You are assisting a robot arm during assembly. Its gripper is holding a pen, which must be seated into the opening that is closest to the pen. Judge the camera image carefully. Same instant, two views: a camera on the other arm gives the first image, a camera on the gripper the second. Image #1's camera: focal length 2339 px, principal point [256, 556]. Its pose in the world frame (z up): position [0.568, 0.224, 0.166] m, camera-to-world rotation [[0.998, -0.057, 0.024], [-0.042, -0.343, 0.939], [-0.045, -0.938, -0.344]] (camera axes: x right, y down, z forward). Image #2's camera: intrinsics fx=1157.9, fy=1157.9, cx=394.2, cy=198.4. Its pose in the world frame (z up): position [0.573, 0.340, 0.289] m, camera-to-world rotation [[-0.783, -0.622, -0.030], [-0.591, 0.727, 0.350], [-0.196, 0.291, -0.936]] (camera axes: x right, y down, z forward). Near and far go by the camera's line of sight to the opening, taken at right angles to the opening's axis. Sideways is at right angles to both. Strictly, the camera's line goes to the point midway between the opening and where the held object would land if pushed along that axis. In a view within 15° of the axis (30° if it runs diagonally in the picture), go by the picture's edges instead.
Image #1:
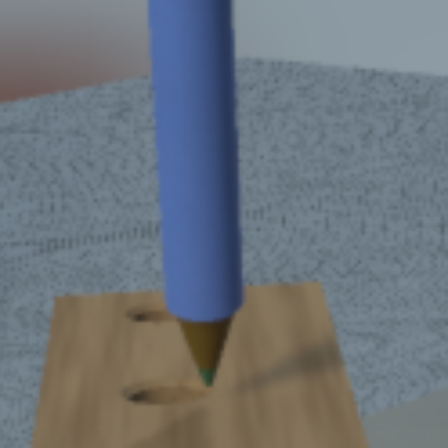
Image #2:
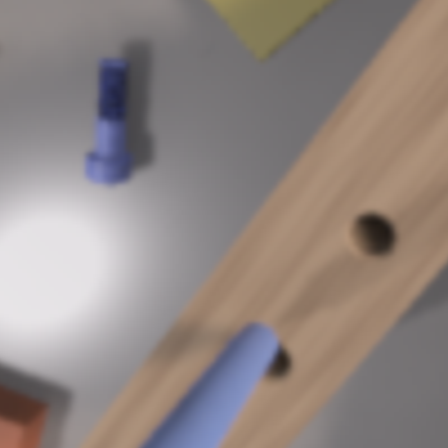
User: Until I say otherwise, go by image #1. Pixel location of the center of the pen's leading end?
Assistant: [208, 384]
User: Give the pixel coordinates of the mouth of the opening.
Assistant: [167, 390]
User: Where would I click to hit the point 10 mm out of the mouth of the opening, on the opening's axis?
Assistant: [161, 294]
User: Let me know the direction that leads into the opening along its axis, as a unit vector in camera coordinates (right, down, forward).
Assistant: [0.04, 0.94, 0.34]
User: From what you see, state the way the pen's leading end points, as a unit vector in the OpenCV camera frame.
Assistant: [0.03, 0.80, 0.59]
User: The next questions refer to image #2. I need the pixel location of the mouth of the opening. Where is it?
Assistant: [268, 361]
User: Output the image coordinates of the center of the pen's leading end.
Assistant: [263, 333]
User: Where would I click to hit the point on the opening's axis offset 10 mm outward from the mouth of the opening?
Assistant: [252, 385]
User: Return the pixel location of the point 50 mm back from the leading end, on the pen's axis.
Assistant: [213, 401]
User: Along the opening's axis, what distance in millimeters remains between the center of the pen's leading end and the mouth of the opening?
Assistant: 1.8 mm
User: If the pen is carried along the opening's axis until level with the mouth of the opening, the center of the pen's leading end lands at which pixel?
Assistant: [266, 329]
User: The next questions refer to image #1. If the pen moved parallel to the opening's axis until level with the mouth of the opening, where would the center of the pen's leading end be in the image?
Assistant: [209, 402]
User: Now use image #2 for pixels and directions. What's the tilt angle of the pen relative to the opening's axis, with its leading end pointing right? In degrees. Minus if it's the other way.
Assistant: -1
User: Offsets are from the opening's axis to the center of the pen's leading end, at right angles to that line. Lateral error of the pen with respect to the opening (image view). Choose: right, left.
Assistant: Left
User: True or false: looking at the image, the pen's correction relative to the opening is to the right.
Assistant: True
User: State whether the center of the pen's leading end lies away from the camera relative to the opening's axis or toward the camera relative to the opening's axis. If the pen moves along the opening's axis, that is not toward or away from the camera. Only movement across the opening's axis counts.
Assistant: toward
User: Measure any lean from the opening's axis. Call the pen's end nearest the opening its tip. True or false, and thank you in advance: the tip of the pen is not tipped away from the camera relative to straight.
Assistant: False
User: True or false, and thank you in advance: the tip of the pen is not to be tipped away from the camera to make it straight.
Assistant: True
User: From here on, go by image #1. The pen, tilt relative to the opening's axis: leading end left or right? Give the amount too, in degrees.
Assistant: 0 degrees
